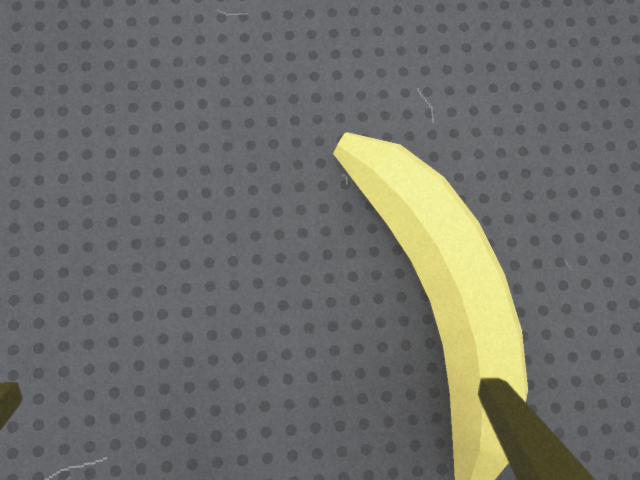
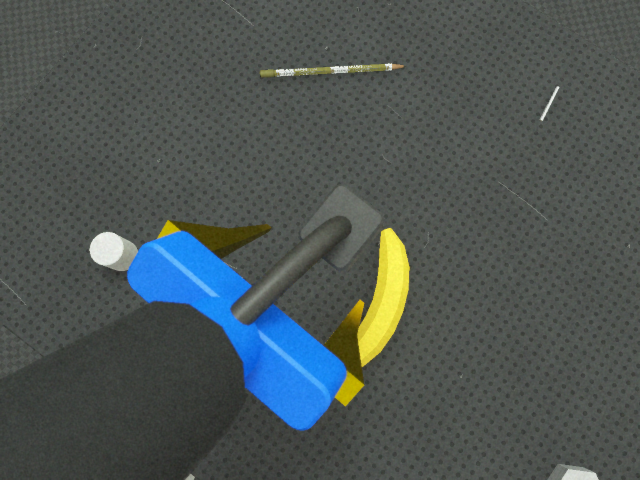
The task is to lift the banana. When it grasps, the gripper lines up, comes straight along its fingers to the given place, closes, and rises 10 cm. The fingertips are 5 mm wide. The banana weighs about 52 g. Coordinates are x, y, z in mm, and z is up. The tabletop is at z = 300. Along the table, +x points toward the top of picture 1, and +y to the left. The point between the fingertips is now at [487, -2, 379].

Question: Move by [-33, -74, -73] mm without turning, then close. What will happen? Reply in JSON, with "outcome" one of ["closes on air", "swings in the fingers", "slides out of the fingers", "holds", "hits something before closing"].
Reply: {"outcome": "holds"}

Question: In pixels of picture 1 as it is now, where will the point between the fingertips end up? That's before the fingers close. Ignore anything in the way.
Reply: [486, 439]

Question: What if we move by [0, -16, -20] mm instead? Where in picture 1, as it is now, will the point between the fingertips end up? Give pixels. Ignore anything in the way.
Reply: [332, 369]

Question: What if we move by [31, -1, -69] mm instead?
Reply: [281, 257]
